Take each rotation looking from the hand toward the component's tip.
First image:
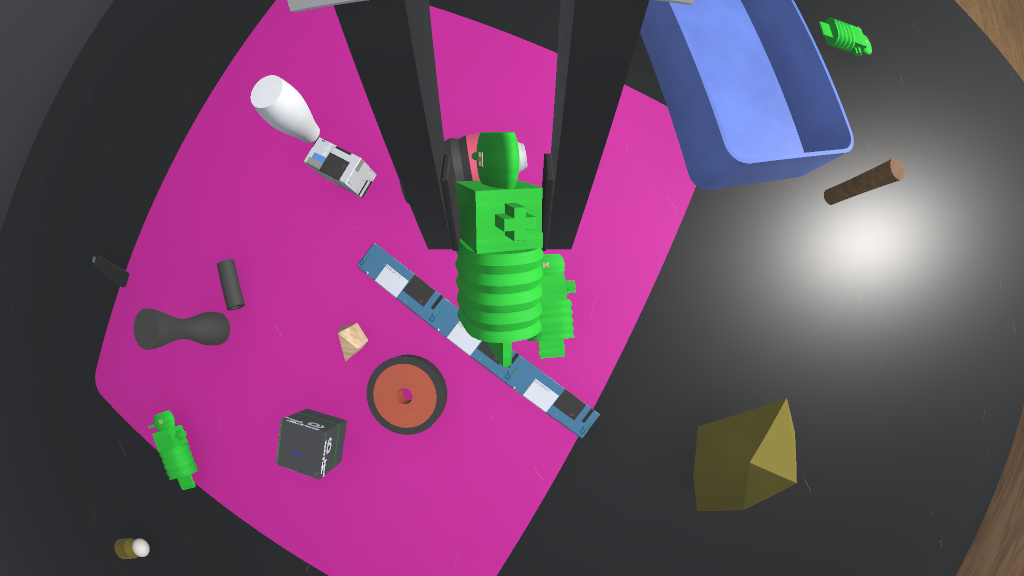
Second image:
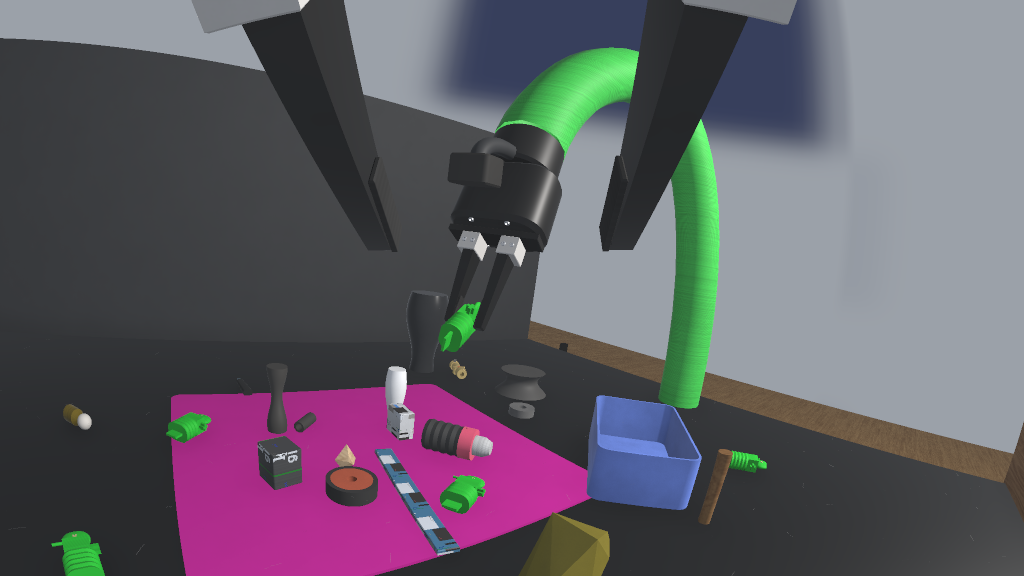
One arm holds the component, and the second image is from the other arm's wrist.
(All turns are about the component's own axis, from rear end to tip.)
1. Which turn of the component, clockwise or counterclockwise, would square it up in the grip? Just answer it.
Clockwise
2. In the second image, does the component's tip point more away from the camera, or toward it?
Toward
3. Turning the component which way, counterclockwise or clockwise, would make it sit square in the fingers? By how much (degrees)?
Clockwise, 20°
